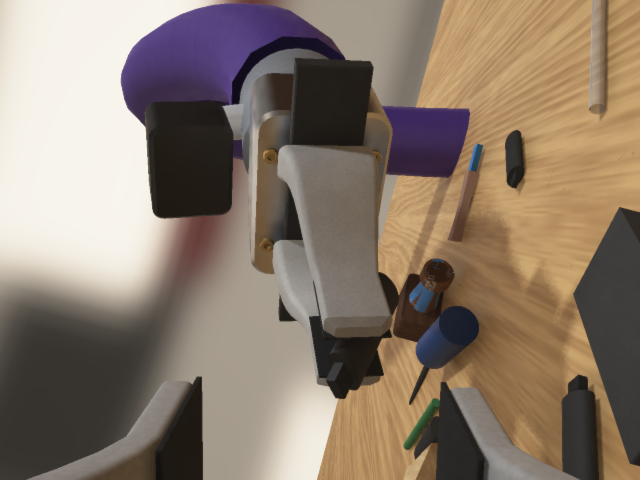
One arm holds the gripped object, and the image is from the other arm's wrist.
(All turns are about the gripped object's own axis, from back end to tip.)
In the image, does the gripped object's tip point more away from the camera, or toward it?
Toward
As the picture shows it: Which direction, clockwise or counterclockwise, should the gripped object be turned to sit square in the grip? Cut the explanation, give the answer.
Clockwise
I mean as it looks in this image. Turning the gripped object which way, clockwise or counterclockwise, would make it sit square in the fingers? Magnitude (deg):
Clockwise, 29°
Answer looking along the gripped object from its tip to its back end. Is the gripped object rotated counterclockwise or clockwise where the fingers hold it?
Counterclockwise
